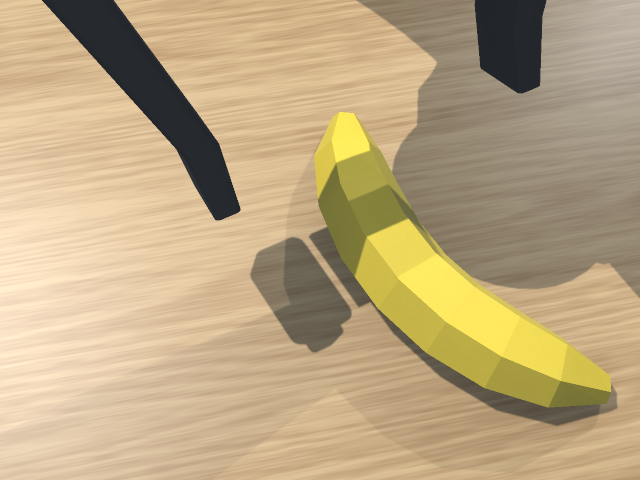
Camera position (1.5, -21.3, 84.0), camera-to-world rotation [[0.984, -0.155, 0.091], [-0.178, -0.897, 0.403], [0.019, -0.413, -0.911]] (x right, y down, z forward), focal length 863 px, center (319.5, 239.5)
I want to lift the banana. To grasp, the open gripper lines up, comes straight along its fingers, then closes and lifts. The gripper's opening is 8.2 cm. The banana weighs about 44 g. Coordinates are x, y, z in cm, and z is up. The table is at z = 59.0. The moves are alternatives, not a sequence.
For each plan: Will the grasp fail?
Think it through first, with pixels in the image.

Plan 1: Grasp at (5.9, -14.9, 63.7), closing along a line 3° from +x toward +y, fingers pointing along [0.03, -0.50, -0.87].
Open fingertips: (272, 353) and (586, 282)
Their height above the table: 4.7 cm
Way in: clear.
Between the pads: nothing. They close 2.1 cm short of it.
Answer: Yes

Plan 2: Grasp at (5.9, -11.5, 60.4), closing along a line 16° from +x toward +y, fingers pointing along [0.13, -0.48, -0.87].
Open fingertips: (266, 304) and (508, 197)
Their height above the table: 1.4 cm
Way in: clear.
The fingers overlap it by 1.6 cm from their tips.
Width at the pads: 2.6 cm
Once gripped, the pads press on it head-on.
Weight: about 44 g
Center of mass: (425, 271)
The pads can hold that.
Answer: No

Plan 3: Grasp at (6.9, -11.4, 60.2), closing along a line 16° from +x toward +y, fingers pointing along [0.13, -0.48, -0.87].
Open fingertips: (299, 298) and (536, 192)
Their height above the table: 1.2 cm
Way in: clear.
The fingers overlap it by 1.8 cm from their tips.
Width at the pads: 2.7 cm
Once gripped, the pads press on it about 5° from head-on.
Weight: about 44 g
Center of mass: (425, 271)
The pads can hold that.
Answer: No
